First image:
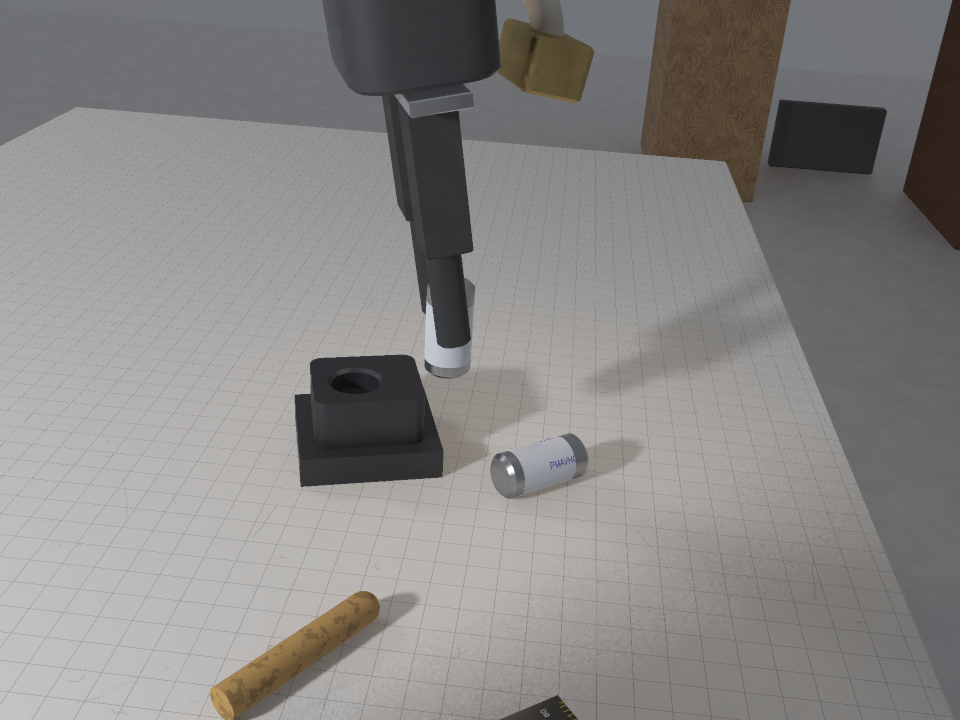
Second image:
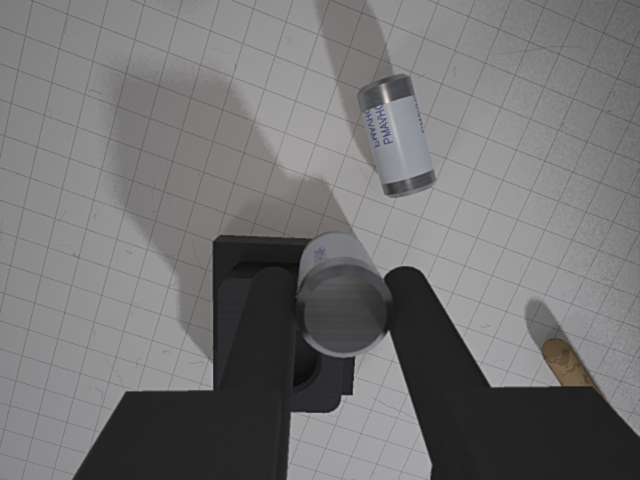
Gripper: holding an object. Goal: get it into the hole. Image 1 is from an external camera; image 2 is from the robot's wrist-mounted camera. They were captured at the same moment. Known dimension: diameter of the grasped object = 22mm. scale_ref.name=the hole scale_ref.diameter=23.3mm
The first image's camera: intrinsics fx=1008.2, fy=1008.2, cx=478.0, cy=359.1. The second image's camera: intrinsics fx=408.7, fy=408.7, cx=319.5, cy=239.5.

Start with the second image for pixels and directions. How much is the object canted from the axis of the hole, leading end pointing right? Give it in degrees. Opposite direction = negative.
0
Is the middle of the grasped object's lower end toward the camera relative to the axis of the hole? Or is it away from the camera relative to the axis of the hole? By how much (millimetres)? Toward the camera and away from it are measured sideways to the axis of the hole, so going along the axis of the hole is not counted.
toward, 41.8 mm
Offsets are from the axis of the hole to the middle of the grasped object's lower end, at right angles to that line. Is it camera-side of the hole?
Yes.
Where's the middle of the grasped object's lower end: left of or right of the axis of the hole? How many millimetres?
right, 16.1 mm
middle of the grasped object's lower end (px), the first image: (447, 369)
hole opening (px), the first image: (355, 380)
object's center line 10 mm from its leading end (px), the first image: (448, 351)
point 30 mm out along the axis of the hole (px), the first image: (355, 324)
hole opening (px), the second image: (286, 362)
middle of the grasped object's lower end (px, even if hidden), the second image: (334, 262)
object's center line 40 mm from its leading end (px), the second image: (343, 306)
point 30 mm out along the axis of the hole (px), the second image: (280, 411)
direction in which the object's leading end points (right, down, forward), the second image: [-0.02, -0.20, 0.98]
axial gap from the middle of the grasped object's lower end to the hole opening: 12.0 mm
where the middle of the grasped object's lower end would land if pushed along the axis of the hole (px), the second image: (332, 254)
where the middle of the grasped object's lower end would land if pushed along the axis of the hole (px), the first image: (446, 391)
